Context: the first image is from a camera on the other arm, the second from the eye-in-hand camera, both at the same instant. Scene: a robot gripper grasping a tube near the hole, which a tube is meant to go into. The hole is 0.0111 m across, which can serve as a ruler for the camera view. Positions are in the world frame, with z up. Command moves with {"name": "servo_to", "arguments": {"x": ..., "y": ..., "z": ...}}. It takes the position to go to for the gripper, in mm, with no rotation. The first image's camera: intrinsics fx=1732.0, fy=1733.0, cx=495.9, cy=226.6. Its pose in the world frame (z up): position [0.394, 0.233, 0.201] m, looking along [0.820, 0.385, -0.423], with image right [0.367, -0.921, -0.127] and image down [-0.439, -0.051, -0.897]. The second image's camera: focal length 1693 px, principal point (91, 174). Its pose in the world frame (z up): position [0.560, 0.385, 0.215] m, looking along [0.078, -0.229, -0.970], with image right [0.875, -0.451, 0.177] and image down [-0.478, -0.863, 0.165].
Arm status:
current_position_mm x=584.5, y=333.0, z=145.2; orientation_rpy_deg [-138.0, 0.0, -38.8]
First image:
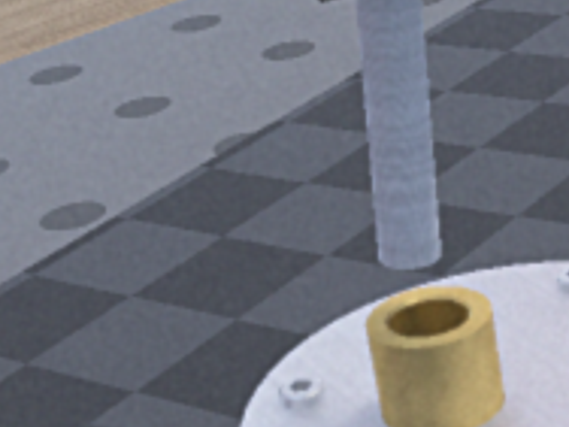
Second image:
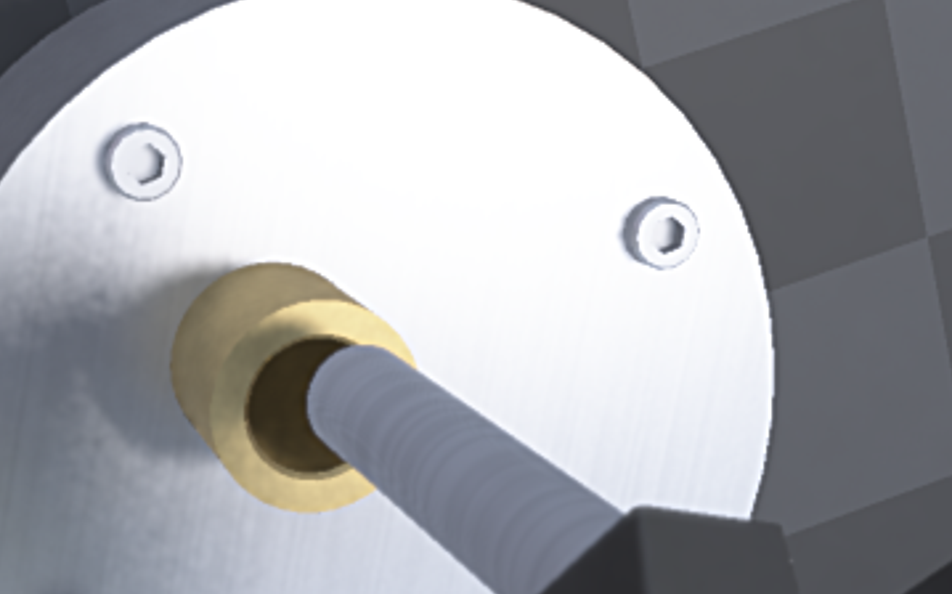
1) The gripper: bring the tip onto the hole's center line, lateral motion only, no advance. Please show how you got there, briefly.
Now at x=584.5, y=333.0, z=145.2
Move by x=-2.0, y=-2.4, z=0.0
x: 584.5 - 2.0 = 582.5
y: 333.0 - 2.4 = 330.6
z: 145.2 + 0.0 = 145.2
=> {"name": "servo_to", "arguments": {"x": 582.5, "y": 330.6, "z": 145.2}}
